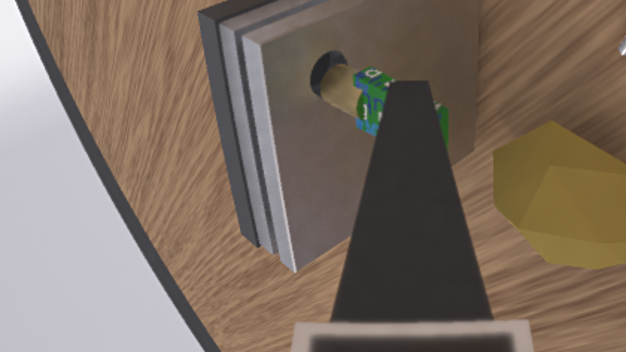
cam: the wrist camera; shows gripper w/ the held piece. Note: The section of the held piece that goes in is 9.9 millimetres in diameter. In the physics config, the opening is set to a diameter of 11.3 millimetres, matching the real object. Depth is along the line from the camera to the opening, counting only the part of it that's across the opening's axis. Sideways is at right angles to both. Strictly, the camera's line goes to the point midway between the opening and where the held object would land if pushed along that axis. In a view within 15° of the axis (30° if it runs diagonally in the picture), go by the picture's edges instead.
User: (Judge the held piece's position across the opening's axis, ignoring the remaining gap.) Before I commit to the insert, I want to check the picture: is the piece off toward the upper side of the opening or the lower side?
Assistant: It's off toward the lower side in the picture.

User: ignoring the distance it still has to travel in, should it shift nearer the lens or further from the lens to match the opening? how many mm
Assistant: nearer the lens, 3.0 mm

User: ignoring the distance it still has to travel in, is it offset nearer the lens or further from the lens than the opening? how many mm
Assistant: further from the lens, 3.0 mm
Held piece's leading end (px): (335, 83)
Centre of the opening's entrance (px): (329, 74)
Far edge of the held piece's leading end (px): (346, 88)
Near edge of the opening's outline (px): (314, 66)
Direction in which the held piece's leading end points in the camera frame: [-0.73, -0.29, 0.61]
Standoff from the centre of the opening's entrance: 0.2 mm
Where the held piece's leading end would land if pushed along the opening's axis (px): (334, 82)
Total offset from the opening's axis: 3.2 mm
